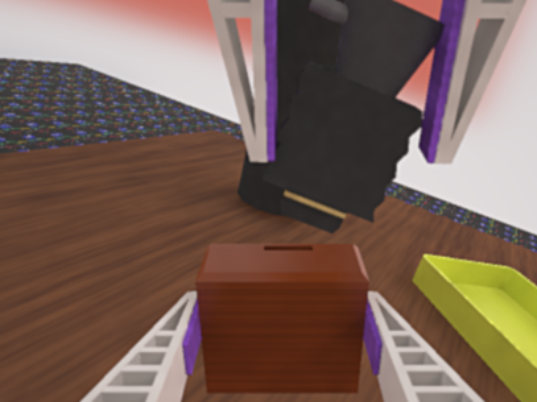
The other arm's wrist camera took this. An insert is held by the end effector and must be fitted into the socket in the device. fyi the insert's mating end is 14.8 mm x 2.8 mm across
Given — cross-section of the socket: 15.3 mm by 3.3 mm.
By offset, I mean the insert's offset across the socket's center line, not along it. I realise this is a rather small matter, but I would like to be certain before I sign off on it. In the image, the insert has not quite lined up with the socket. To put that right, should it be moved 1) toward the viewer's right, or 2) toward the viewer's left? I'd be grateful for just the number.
2
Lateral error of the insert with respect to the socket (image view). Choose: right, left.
Right
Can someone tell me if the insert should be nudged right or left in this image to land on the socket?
It should be nudged left.
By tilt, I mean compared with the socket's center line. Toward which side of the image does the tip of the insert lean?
Left
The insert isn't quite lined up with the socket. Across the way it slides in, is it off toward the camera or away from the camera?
toward
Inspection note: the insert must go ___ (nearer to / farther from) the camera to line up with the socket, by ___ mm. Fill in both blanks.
Farther from, 32.6 mm
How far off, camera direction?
32.6 mm too close to the camera.
